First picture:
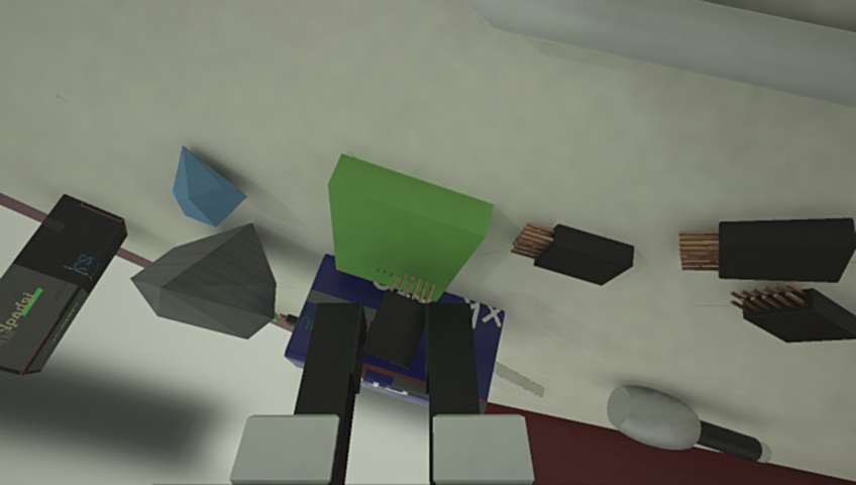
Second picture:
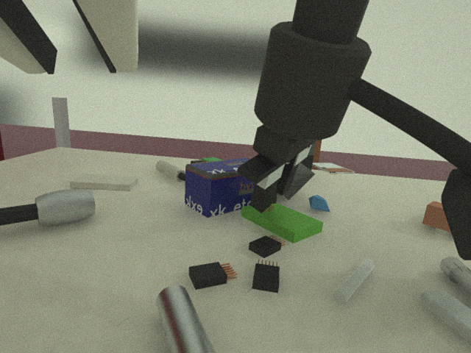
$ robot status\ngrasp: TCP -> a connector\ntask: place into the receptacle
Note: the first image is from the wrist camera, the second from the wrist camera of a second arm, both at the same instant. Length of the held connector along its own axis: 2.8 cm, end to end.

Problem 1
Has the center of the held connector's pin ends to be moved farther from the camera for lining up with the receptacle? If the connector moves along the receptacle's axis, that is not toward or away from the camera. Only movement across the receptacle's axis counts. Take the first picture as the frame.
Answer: yes

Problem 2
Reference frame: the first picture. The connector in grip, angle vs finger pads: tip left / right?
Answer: right

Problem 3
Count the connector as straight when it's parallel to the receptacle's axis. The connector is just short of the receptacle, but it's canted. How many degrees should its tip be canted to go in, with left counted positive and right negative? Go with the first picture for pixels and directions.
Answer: +4°

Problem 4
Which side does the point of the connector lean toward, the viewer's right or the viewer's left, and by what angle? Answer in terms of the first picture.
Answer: The viewer's right, 4°

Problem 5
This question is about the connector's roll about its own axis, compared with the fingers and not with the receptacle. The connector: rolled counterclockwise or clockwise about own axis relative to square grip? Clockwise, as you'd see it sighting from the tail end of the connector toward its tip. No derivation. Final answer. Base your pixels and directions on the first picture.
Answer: clockwise

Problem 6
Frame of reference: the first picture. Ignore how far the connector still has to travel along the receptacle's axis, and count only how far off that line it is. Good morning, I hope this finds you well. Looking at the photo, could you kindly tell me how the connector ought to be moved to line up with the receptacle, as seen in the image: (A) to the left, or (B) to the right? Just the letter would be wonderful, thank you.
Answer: A

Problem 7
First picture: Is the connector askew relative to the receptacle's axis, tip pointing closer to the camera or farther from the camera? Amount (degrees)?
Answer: closer, 6 degrees

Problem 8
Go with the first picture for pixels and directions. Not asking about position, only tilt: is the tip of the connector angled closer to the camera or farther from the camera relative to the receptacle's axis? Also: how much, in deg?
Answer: closer, 6 degrees

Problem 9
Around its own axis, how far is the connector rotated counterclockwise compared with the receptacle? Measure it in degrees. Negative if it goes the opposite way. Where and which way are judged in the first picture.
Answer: -3

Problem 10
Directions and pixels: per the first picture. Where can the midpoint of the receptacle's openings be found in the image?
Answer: (395, 276)

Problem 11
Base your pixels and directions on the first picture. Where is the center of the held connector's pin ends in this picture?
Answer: (415, 278)

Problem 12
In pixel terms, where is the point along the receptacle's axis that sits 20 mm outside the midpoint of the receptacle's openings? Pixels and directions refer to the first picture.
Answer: (377, 329)

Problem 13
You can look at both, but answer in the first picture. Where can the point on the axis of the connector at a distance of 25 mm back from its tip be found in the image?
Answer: (388, 349)

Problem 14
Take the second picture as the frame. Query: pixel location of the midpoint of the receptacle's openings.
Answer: (265, 208)

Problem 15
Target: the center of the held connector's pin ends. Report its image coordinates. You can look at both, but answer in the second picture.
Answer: (267, 211)

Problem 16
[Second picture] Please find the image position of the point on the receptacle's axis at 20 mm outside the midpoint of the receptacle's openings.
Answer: (267, 189)

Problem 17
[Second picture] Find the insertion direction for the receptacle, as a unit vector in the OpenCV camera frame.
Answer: [-0.07, 0.96, 0.28]

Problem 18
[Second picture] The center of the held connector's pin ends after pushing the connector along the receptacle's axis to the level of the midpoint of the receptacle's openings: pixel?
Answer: (267, 212)

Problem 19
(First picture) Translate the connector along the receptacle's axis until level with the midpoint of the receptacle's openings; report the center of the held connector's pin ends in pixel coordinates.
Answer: (417, 274)
